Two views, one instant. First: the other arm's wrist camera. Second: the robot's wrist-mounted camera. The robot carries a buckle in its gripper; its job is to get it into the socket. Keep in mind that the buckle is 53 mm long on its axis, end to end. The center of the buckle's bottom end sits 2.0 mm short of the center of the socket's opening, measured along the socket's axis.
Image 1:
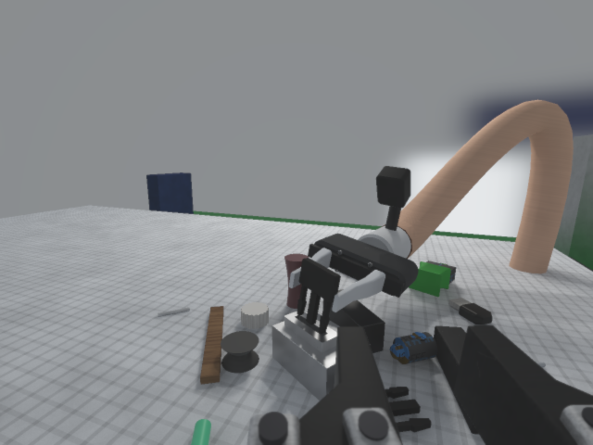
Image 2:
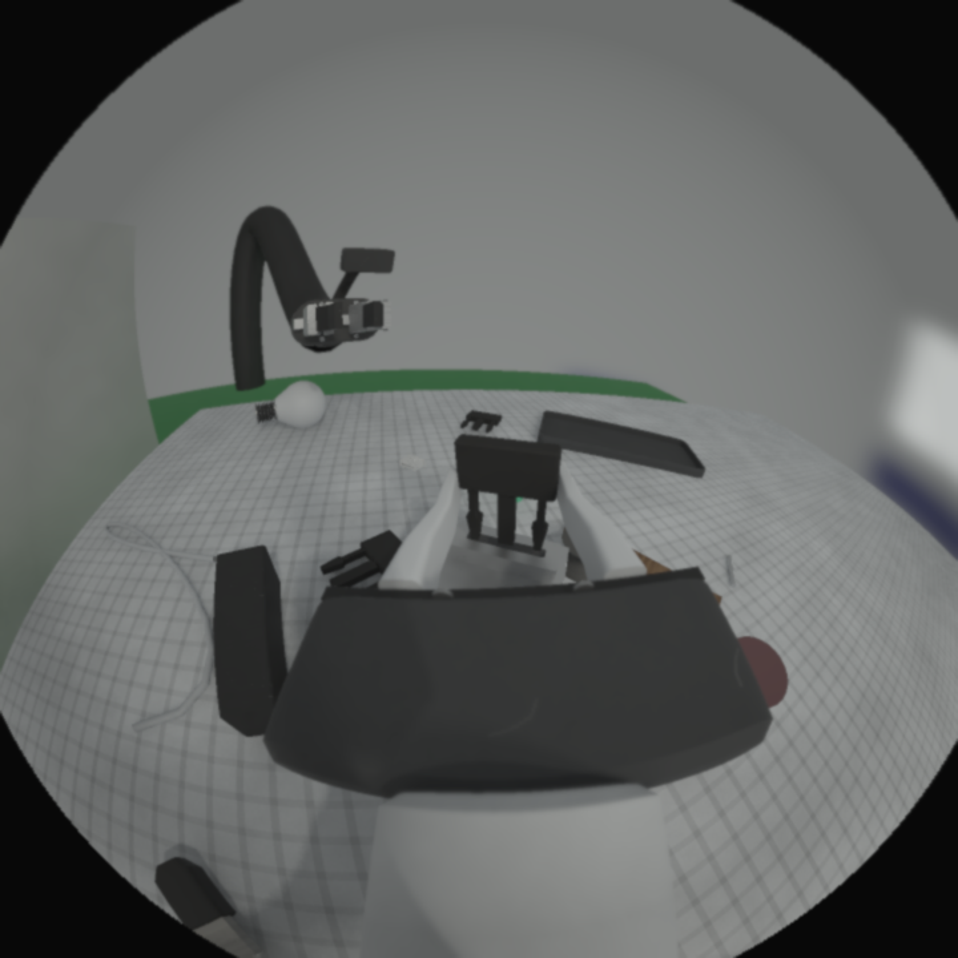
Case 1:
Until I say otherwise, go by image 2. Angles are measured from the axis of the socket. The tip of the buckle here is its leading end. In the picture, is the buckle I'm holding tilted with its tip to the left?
No

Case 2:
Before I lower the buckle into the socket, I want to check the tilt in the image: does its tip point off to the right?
Yes

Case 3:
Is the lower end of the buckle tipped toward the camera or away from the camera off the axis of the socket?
away

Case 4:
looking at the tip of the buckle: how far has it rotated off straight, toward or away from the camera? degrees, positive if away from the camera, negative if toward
+5.2°

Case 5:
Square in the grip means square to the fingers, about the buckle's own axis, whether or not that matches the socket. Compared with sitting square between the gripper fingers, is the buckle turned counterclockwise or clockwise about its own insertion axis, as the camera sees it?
Clockwise

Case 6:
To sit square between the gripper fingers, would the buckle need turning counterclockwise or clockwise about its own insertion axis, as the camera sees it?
Counterclockwise

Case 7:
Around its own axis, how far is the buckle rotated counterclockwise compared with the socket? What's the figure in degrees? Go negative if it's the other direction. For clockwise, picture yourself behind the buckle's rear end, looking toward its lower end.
0.0
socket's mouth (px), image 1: (310, 324)
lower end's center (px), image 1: (310, 322)
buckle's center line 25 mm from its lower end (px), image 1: (315, 296)
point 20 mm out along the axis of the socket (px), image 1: (311, 303)
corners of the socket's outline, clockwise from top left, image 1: (294, 316), (299, 314), (328, 333), (322, 336)
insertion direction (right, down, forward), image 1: [-0.01, 0.98, 0.21]
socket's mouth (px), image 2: (506, 544)
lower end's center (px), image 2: (506, 541)
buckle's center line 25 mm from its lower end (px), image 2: (506, 499)
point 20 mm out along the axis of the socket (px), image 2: (511, 510)
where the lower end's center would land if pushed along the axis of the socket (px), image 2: (506, 544)
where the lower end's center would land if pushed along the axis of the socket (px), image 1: (310, 324)
